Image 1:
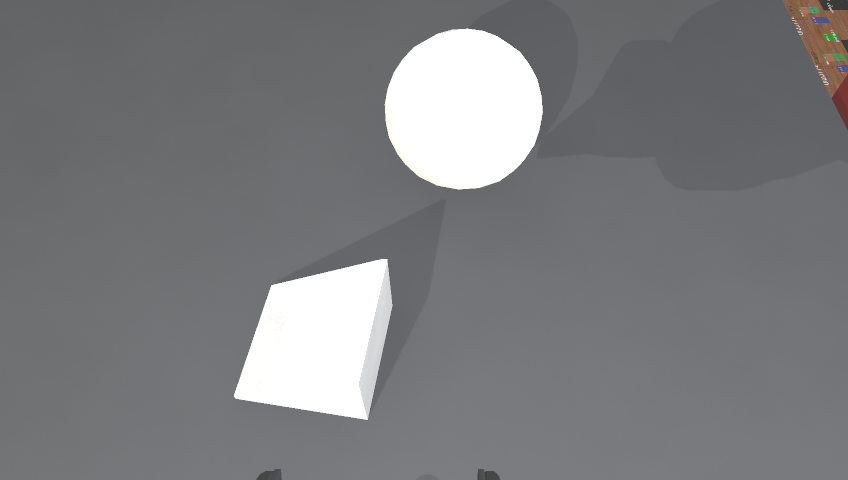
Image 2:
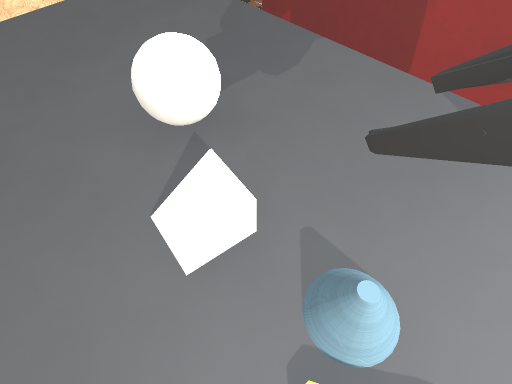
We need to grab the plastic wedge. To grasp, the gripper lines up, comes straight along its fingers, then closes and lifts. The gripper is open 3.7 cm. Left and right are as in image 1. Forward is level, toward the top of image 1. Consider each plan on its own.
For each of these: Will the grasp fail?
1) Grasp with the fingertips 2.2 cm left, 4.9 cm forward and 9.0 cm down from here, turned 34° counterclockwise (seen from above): Yes.
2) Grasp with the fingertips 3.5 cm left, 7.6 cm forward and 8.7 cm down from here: Yes.
